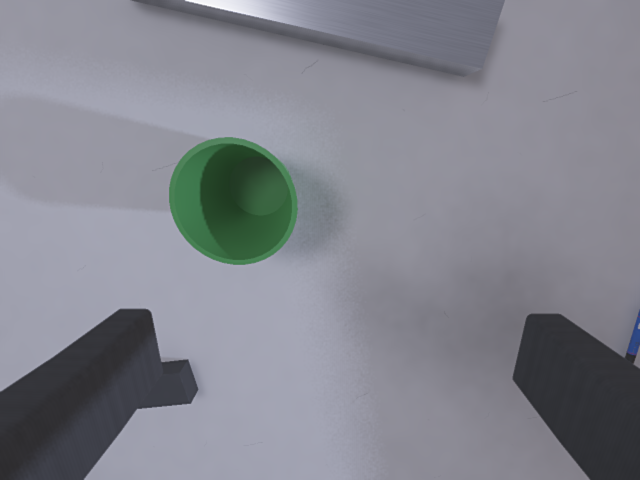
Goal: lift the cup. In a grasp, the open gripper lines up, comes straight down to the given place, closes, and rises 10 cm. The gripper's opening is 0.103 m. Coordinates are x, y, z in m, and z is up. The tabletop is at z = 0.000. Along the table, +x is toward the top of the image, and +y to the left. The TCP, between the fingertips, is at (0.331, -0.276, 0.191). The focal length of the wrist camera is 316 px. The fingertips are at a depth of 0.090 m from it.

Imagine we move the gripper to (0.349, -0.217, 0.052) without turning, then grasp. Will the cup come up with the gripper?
Yes

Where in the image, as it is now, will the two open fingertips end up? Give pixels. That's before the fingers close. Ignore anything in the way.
(173, 195) and (321, 195)

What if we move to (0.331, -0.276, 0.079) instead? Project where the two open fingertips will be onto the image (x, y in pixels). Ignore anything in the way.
(250, 231) and (416, 232)

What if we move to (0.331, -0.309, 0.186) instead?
(274, 334) and (624, 339)

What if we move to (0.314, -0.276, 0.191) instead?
(166, 390) and (507, 397)
